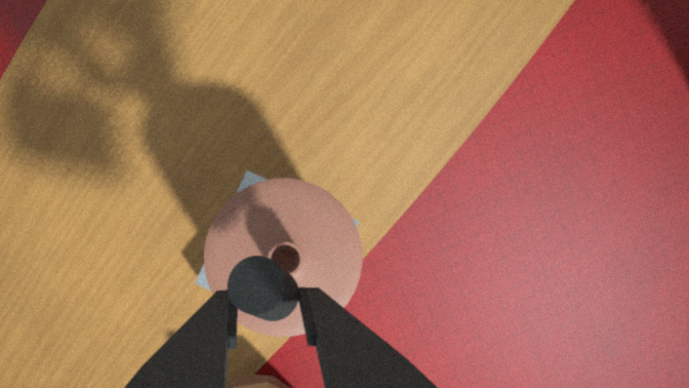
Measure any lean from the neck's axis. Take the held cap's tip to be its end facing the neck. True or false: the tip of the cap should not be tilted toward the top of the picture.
False
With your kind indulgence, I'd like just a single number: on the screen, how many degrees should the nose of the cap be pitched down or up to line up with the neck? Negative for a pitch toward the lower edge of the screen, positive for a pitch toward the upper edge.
+14°
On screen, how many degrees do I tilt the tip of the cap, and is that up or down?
14°, up
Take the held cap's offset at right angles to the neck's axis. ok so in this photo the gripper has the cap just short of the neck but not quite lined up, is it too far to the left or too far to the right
too far to the left
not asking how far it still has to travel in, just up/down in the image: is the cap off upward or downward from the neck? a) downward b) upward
a
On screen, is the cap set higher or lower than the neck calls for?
lower
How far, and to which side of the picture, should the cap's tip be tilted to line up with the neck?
16° to the left
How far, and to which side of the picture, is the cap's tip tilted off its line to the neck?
16° to the right
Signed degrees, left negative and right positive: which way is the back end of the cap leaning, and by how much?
-16°
